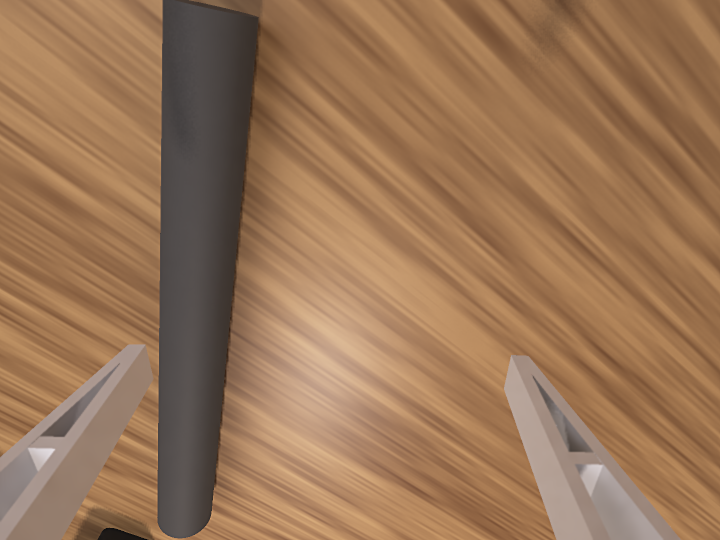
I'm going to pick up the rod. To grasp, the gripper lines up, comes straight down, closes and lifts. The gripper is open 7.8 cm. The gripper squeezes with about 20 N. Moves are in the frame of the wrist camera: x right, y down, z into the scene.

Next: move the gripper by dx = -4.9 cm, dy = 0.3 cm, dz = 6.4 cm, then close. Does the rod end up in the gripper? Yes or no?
Yes

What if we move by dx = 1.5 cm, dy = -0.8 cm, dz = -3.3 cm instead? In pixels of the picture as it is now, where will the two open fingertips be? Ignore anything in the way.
(148, 348) and (676, 363)

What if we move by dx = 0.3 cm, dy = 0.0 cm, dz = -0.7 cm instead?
(150, 369) and (535, 380)
